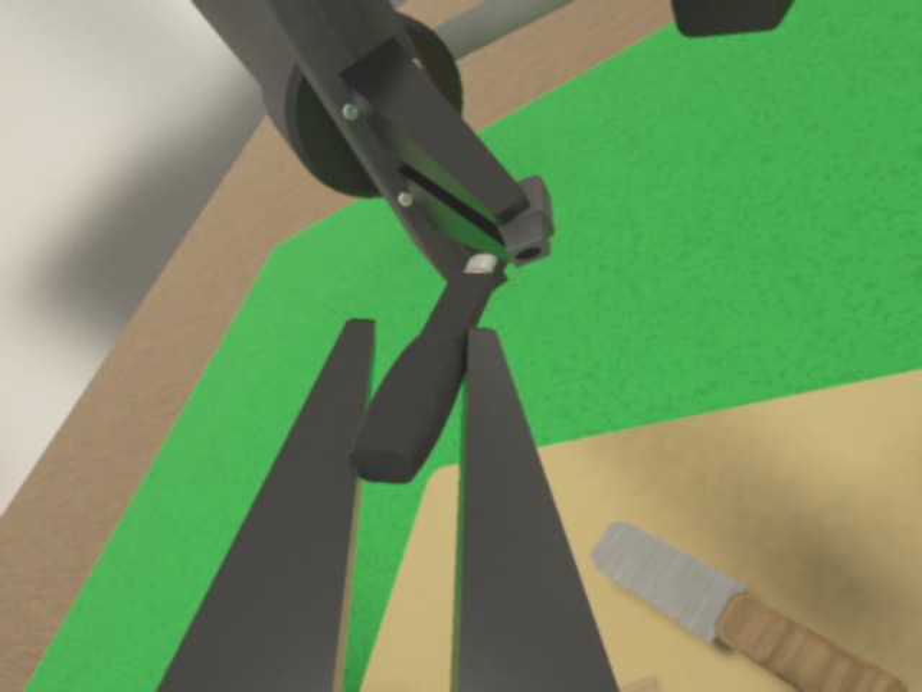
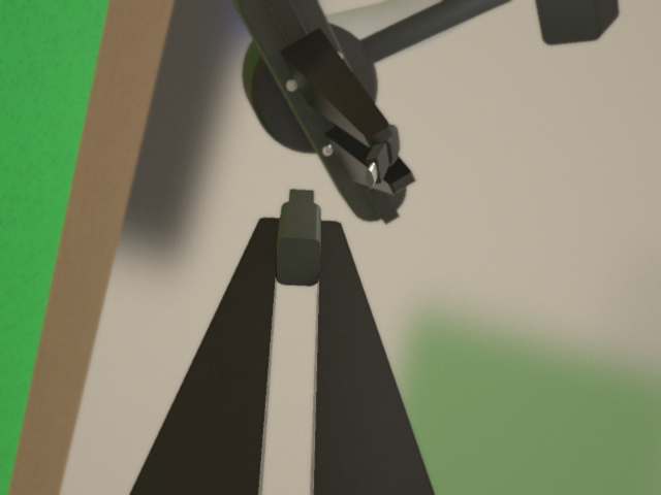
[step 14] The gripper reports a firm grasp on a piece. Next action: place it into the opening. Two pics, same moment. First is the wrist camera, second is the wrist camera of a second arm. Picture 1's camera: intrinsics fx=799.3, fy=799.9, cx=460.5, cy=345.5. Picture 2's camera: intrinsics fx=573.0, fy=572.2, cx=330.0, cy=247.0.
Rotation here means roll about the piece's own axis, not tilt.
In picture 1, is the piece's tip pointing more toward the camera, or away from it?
Away
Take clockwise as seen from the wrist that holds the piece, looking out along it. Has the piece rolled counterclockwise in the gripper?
Yes
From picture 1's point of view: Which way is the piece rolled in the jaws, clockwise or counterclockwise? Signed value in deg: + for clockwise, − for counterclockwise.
-14.2
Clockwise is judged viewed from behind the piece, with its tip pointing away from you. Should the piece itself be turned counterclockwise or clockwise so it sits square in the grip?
Clockwise
